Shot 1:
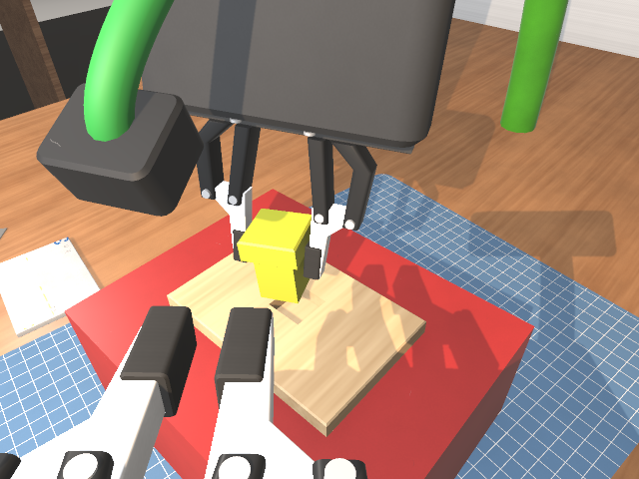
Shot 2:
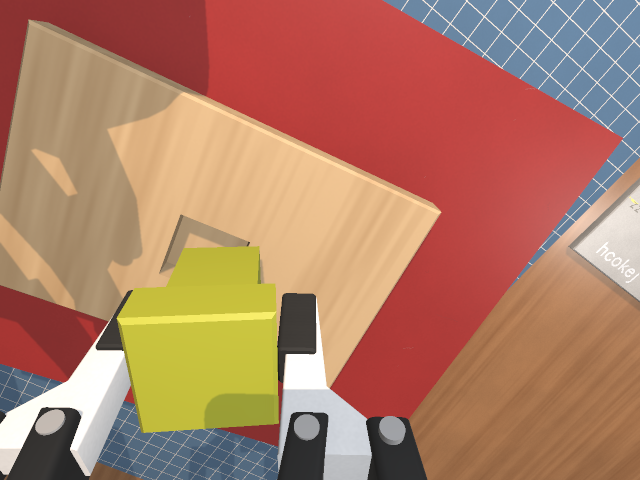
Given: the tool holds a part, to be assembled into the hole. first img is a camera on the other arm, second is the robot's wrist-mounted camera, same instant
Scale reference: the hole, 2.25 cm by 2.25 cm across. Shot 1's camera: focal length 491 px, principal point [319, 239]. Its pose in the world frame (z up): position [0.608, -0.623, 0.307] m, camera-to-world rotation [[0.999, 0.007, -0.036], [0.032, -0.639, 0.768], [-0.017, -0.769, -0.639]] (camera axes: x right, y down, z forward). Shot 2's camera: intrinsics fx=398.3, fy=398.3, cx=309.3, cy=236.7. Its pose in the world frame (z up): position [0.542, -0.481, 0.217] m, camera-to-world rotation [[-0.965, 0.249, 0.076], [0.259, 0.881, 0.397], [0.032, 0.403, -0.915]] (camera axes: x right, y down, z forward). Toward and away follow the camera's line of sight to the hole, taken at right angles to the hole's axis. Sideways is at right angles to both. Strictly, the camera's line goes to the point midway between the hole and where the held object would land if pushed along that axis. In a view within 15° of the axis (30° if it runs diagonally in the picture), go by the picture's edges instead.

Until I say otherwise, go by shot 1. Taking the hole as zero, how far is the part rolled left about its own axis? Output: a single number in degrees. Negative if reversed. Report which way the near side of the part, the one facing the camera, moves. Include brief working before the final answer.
Across its tip, its midline runs from [268, 283] to [304, 289]
Matched to the hole, that would run from [272, 278] to [300, 295]
So it's rolled about 24° right
Final answer: -24
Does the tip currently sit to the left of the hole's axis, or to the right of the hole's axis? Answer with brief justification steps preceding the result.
Tip at [286, 286], hole at [297, 302]
Gap along the axis ≈ 7.3 mm
Pushed straight in, it lands at [287, 295]
Its miss has a component of 9.6 px left
Scale that way ≈ 1.77 px/mm
Offset = 9.6 / 1.77 = 5.4 mm
Final answer: Left
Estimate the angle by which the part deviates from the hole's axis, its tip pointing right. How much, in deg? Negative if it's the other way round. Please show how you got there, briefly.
Tip at [286, 286]
30 mm back along its center line: [279, 245]
If it were straight, that would be at [282, 245]
The difference has a component of 3.3 px left
At about 1.92 px/mm, that's 3.3 / 1.92 = 1.7 mm
Its back end leans asin(1.7 / 30) = 3° that way, so its tip points right
Final answer: 3
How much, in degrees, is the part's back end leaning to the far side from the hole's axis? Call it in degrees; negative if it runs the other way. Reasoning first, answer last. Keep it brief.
If it were straight, the part would be seen about 45° from end-on
It's seen about 47° from end-on
Its back end leans 47 - 45 = 2° to the far side, so its tip points to the near side
Final answer: 2
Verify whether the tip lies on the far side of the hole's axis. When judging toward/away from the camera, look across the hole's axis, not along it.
Yes
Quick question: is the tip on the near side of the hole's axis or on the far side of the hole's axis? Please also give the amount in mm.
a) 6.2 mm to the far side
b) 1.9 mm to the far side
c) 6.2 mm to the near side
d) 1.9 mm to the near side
a
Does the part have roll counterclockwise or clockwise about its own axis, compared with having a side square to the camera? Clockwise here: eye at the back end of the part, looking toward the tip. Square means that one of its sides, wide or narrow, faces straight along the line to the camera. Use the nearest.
Clockwise
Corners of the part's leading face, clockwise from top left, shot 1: [275, 270], [311, 276], [298, 303], [260, 296]
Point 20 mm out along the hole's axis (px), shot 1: [295, 277]
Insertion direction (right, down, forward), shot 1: [0.02, 0.77, 0.64]
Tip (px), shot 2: [224, 279]
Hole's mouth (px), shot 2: [203, 258]
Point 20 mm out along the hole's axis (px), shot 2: [188, 291]
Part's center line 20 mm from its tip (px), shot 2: [216, 318]
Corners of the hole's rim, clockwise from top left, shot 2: [180, 214], [250, 242], [225, 298], [158, 274]
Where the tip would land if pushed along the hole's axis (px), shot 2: [228, 268]
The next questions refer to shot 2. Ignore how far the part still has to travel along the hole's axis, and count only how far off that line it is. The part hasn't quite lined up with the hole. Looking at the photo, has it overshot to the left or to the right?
It has overshot to the right.
